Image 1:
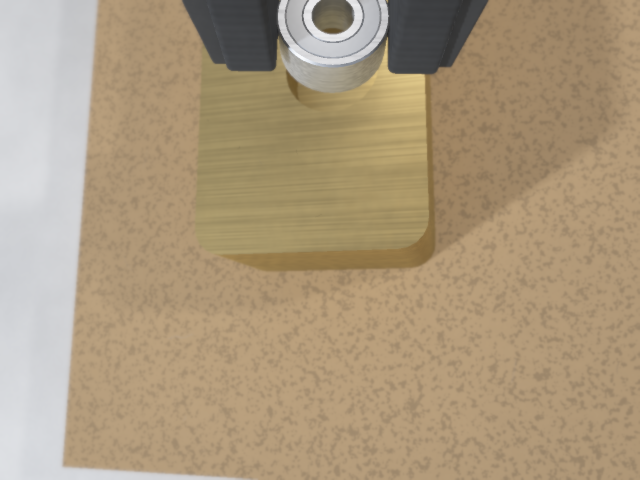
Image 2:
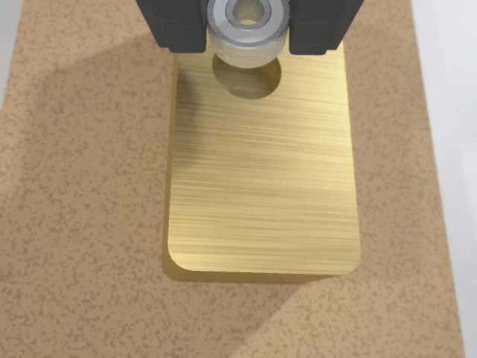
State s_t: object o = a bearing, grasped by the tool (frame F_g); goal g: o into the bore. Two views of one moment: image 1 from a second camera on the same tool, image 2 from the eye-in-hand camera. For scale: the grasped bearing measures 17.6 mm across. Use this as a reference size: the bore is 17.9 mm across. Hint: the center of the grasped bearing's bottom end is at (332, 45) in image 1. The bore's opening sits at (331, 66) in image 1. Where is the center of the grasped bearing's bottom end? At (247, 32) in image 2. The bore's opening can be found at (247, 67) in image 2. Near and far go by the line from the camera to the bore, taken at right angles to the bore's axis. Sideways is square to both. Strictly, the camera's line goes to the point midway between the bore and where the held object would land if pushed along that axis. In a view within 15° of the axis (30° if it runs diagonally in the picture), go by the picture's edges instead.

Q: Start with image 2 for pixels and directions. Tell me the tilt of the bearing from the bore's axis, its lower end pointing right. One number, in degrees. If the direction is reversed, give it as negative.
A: +11
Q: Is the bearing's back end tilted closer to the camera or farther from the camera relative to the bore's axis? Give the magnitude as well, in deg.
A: closer, 8°
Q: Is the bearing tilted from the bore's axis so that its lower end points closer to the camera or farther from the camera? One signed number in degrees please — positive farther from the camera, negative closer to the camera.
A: +8
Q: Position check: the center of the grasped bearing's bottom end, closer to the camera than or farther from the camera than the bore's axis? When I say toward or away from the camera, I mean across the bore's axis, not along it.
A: farther
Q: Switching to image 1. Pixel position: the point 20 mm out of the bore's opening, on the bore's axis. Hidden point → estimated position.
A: (303, 7)
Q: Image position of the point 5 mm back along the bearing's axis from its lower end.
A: (332, 27)
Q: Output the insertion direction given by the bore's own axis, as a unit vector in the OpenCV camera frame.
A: [0.24, 0.17, 0.96]
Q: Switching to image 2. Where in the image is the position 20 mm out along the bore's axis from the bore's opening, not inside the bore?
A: (270, 13)
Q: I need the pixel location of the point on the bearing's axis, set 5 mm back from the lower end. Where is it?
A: (248, 19)
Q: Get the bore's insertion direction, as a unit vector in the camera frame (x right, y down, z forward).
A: [-0.22, 0.31, 0.93]
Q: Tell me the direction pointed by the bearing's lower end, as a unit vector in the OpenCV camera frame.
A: [0.01, 0.24, 0.97]
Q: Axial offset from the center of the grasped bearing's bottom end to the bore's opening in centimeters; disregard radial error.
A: 1.08 cm
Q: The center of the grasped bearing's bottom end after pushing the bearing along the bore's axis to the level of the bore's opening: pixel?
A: (237, 60)
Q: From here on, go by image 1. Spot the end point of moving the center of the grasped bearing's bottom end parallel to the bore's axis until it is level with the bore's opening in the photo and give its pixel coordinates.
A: (344, 73)
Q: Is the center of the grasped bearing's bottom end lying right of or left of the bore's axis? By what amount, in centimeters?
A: right, 0.17 cm
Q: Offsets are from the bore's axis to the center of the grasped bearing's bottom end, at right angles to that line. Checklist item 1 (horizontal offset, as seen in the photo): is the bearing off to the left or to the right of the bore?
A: Right
